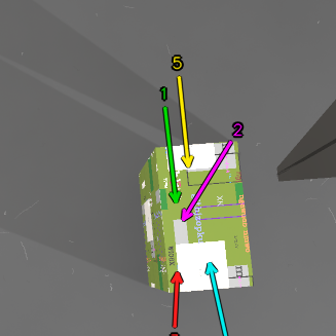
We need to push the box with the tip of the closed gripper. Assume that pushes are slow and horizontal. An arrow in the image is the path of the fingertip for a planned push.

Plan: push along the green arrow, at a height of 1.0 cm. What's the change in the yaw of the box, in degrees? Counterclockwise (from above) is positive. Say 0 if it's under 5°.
0

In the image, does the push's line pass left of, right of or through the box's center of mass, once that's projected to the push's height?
Through it

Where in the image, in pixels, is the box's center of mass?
(188, 222)

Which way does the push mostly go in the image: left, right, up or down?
down
